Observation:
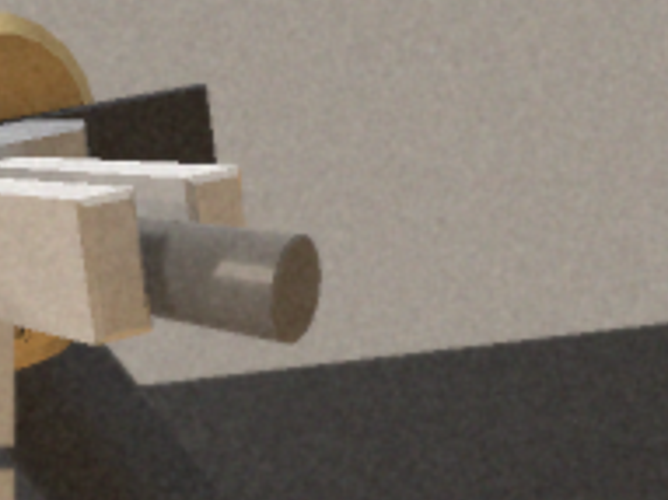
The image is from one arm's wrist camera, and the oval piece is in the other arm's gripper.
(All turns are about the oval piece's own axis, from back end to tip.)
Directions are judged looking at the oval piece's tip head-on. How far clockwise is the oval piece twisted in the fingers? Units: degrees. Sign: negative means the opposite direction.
16

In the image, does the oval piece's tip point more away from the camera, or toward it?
Toward

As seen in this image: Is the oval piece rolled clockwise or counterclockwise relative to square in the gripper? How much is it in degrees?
16° clockwise

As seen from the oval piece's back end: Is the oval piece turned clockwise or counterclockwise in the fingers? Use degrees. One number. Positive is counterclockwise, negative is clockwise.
16

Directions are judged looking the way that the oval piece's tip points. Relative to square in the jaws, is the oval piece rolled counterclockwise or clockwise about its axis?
Counterclockwise
